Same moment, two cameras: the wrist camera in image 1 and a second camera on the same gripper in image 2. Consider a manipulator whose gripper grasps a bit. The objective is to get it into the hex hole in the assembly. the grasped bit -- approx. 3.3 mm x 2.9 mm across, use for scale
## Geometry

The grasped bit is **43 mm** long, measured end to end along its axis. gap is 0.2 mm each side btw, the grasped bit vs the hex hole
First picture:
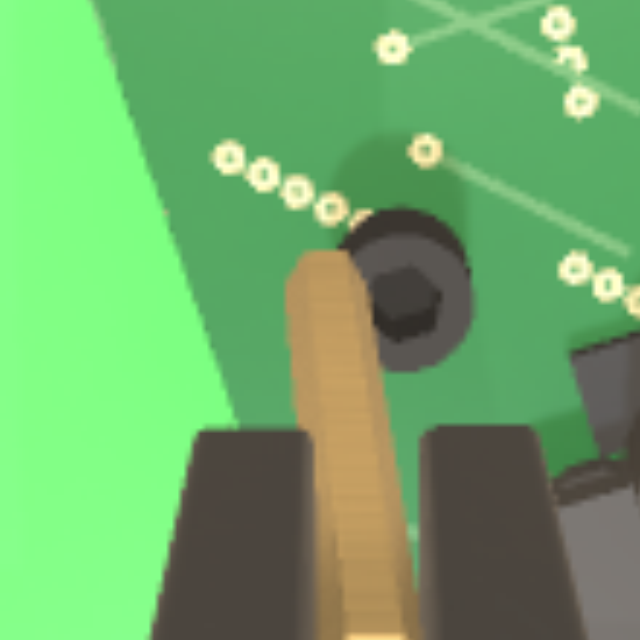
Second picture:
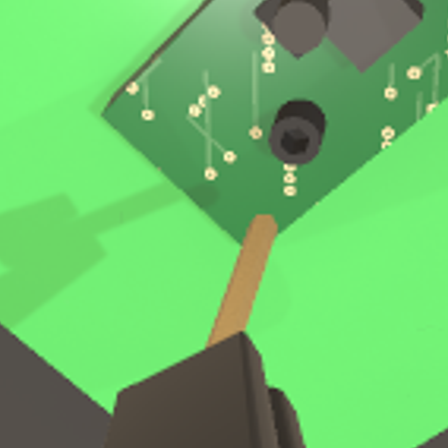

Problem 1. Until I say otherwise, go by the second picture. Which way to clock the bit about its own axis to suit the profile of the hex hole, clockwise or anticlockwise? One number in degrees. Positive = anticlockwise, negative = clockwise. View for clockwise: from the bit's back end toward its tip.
+17
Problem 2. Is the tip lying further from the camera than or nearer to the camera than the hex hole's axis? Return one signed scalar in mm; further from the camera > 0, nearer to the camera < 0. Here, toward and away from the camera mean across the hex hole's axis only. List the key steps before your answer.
The second picture: tip at (264, 224), hex hole at (294, 141)
The first picture: tip at (325, 284), hex hole at (403, 304)
Let g be the gap along the axis, d the offset away from the second picture's camera, and s the offset to the right in the second picture
s ≈ -0.5 mm
In the second picture it looks 9.8 mm out along the axis: 0.46 g + 0.89 d = 9.8
In the first picture it looks -1.1 mm out along the axis: 0.26 g - 0.72 d + 0.64 s = -1.1
Solving: g = 11.3 mm, d = 5.2 mm
=> +5.2
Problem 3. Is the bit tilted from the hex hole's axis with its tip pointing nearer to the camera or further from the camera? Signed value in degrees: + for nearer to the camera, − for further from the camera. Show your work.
If it were straight, the bit would be seen about 32° from end-on
It's seen about 30° from end-on
Its back end leans 32 - 30 = 2° nearer to the camera, so its tip points further from the camera
=> -2
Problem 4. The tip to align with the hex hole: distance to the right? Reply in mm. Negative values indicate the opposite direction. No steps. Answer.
+0.5
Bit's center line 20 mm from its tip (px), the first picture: (345, 440)
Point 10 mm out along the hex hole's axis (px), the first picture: (409, 368)
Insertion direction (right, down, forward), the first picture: [-0.01, -0.37, 0.93]
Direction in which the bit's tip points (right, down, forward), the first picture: [-0.04, -0.39, 0.92]
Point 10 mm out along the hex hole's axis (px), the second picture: (282, 182)
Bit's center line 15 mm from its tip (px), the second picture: (240, 293)
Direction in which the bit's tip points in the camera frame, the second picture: [0.20, -0.61, 0.76]
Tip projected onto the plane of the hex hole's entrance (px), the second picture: (279, 177)
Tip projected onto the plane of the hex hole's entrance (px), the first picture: (324, 217)
